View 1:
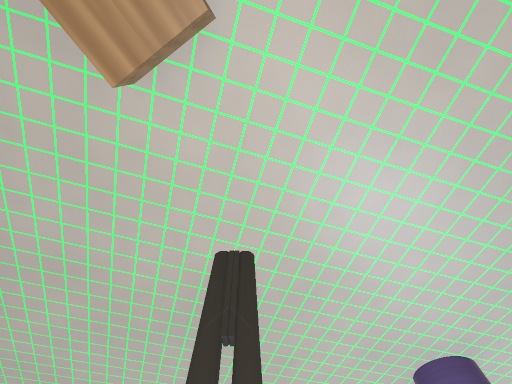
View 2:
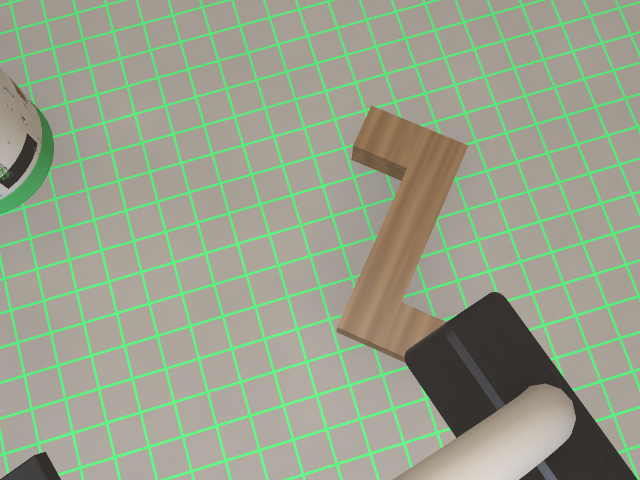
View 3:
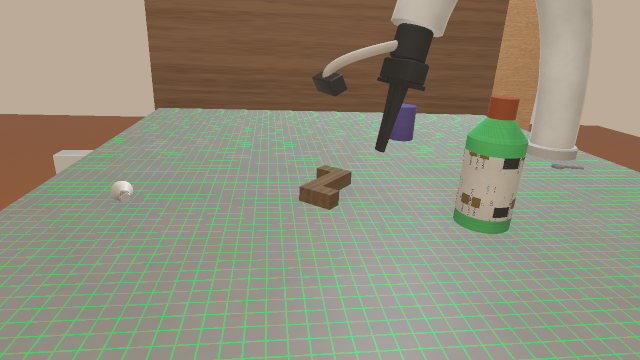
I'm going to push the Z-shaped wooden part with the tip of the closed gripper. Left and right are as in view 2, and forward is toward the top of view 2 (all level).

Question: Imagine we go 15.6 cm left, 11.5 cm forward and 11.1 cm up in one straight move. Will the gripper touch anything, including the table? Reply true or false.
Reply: false
